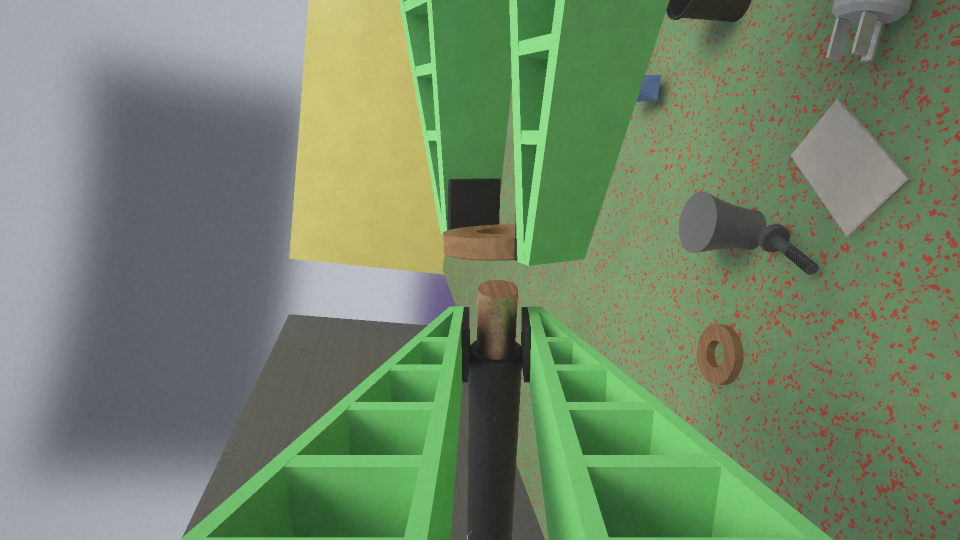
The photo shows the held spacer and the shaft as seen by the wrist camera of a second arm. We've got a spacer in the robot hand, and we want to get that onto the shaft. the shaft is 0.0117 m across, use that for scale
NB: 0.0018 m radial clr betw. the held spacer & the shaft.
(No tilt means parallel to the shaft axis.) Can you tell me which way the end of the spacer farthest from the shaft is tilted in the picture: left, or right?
Left
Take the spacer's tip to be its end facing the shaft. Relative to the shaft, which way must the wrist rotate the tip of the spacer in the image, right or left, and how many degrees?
Left, 4 degrees
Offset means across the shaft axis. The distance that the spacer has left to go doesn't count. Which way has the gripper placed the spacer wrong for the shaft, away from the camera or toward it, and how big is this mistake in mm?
Toward the camera, 2.4 mm.
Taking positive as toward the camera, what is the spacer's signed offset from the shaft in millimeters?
+2.4 mm
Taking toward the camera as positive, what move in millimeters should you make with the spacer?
-2.4 mm
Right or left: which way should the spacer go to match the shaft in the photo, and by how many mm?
Left, 1.5 mm
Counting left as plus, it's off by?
-1.5 mm
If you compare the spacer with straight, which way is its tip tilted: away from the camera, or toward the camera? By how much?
Toward the camera, 14 degrees
